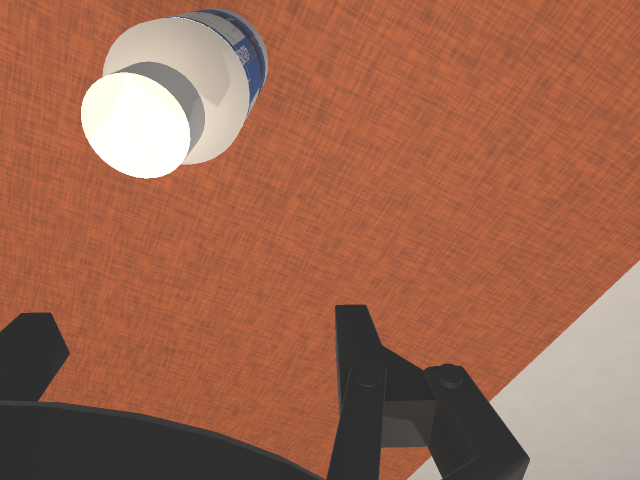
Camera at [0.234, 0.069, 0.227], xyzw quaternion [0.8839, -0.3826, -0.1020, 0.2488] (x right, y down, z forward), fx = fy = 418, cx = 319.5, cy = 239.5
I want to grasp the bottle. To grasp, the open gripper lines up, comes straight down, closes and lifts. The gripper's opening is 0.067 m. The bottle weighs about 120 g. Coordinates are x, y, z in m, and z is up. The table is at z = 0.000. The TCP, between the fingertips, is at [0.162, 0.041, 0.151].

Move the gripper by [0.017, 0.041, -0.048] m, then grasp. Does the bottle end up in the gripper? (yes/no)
yes

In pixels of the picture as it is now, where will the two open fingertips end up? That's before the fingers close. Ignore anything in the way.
[41, 116] and [269, 110]
